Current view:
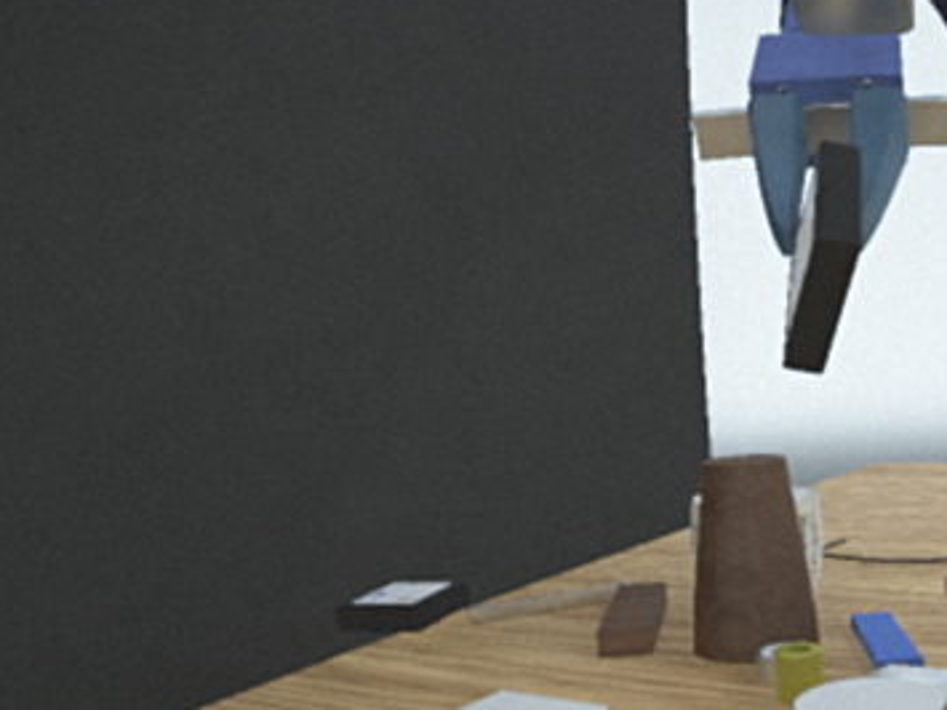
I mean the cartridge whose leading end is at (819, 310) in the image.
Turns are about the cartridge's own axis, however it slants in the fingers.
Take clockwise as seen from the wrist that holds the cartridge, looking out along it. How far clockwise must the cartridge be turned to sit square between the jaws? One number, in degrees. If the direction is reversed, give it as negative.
17
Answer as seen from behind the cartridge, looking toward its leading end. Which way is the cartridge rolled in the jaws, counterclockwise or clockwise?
Counterclockwise
